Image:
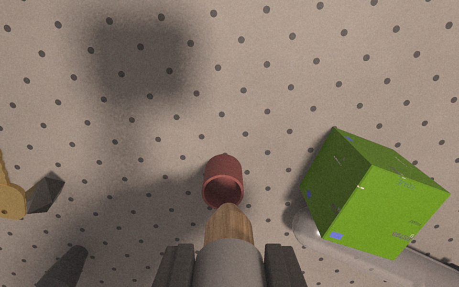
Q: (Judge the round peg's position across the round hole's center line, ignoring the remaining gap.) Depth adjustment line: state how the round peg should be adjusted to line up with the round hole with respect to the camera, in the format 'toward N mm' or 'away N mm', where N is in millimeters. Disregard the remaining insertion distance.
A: away 5.0 mm
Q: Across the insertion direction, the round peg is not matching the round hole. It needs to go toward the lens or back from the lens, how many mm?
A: Back from the lens, 5.0 mm.
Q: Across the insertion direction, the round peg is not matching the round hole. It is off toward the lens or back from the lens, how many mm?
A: Toward the lens, 5.0 mm.
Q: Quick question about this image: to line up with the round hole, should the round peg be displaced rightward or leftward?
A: It should be displaced leftward.
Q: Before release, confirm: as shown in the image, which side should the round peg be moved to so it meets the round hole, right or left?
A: Left
